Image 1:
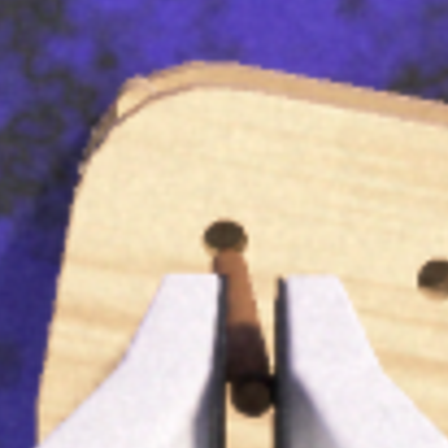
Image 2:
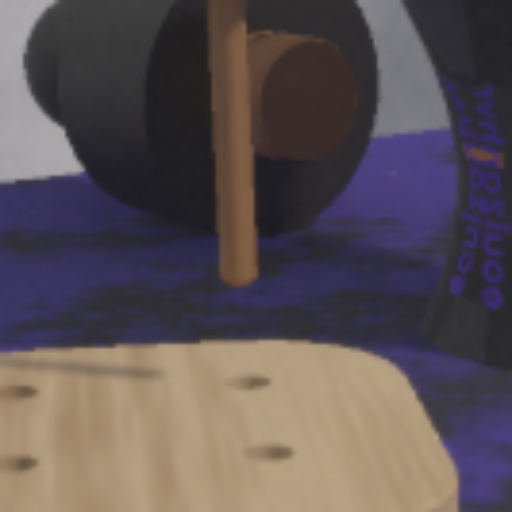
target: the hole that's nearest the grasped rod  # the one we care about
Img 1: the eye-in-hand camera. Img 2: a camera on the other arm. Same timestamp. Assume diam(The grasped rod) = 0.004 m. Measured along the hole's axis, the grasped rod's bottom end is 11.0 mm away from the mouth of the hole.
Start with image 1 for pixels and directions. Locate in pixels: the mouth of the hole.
[224, 241]

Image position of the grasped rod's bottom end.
[228, 267]

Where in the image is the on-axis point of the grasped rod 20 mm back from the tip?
[237, 315]

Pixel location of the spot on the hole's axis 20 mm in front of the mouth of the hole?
[233, 284]

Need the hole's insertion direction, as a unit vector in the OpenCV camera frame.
[-0.07, -0.23, 0.97]

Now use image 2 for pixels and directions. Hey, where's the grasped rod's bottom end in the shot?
[239, 282]

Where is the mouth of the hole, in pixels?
[247, 382]

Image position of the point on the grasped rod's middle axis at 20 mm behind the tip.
[230, 102]

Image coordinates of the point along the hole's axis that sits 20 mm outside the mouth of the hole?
[237, 202]

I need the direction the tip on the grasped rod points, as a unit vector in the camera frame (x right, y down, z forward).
[0.05, 1.00, 0.01]

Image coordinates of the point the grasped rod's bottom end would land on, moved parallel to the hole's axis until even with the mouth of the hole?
[244, 382]

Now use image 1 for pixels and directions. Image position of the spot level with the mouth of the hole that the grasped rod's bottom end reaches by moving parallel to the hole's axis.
[224, 244]

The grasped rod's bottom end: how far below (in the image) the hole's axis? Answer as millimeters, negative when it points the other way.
0
